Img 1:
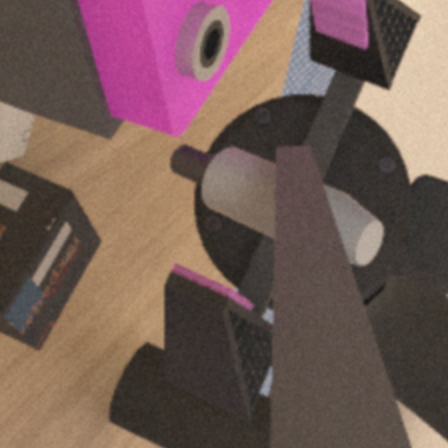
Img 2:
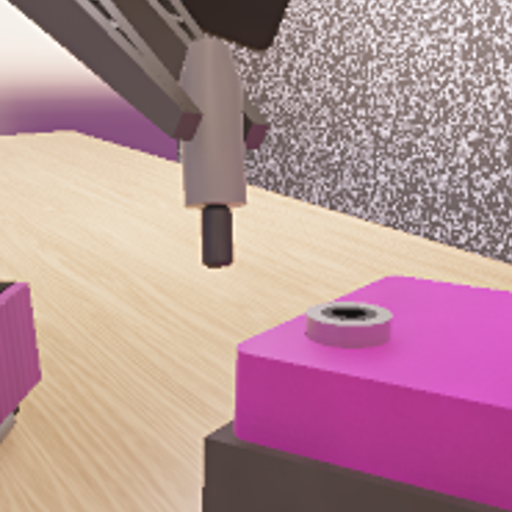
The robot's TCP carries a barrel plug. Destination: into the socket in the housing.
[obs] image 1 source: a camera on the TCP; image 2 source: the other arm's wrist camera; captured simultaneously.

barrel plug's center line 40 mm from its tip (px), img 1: (366, 241)
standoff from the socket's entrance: 5.4 mm

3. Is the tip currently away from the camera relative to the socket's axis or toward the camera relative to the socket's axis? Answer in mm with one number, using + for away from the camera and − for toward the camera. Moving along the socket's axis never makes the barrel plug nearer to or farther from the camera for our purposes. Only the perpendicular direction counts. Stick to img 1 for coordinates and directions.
-11.7

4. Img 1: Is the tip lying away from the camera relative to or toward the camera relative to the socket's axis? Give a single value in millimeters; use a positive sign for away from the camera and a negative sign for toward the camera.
-11.7

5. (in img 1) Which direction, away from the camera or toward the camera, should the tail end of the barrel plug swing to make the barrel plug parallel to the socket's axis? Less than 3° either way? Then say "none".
away

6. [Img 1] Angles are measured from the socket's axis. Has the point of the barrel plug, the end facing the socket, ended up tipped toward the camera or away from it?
Away from it
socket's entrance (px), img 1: (211, 43)
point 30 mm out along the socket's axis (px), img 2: (357, 136)
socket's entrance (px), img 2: (349, 313)

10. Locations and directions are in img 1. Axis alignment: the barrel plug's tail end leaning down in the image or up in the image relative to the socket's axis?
down

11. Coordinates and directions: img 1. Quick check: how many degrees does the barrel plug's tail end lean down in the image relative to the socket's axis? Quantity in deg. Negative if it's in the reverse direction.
3
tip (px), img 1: (177, 157)
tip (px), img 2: (218, 267)
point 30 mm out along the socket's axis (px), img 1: (360, 85)
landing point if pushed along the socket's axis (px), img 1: (151, 148)
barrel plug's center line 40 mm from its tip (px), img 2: (209, 48)
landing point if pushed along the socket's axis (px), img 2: (217, 296)
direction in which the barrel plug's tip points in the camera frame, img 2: [0.07, 0.99, -0.11]

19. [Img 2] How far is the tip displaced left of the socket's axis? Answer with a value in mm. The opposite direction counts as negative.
22.8

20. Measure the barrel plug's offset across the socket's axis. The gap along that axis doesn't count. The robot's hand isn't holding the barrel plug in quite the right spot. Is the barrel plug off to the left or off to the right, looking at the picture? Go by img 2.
It's off to the left.
